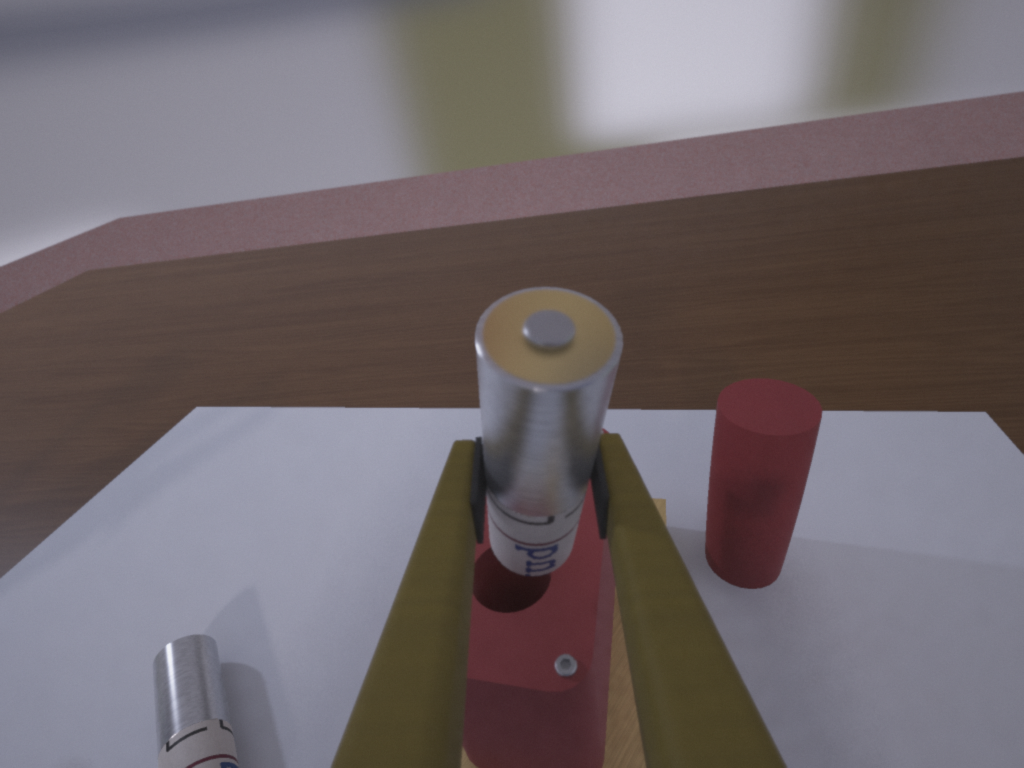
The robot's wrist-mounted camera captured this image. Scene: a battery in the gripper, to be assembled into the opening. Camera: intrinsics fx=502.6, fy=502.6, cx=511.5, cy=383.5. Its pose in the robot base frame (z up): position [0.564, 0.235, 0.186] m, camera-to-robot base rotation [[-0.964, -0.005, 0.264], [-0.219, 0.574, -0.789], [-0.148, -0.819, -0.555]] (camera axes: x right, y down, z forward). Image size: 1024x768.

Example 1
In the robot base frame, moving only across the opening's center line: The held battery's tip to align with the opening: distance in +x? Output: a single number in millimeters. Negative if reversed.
6.5

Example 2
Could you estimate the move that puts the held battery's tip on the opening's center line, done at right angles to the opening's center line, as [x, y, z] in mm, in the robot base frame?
[6.5, 3.7, 0.0]

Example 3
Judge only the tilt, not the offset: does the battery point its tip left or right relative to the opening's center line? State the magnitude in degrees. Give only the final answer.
6° left

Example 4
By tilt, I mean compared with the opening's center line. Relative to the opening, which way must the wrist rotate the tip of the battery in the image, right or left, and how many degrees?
Right, 6 degrees

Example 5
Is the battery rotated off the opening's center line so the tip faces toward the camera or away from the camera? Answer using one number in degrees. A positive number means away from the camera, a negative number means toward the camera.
17

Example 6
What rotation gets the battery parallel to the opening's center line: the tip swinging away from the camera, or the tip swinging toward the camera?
toward

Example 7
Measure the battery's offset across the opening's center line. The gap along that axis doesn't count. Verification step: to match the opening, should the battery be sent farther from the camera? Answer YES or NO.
NO

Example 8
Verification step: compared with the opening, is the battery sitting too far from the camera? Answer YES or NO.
YES

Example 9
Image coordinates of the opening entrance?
(510, 574)

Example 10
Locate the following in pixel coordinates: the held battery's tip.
(531, 534)

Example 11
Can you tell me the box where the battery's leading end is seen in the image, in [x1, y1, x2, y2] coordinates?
[489, 495, 573, 576]

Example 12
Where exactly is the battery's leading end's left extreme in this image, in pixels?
(490, 542)

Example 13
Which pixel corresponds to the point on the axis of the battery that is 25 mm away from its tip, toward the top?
(535, 485)

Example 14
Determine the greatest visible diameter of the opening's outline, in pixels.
83

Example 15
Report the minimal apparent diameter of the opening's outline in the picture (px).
70

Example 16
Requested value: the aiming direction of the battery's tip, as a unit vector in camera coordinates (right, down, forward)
[-0.01, 0.64, 0.77]

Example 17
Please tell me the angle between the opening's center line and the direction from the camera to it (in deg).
36

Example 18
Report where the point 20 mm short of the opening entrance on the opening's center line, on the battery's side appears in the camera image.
(498, 523)

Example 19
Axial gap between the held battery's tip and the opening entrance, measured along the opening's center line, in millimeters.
12.3 mm

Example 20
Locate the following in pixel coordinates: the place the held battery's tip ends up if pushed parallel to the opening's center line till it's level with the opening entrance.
(537, 564)
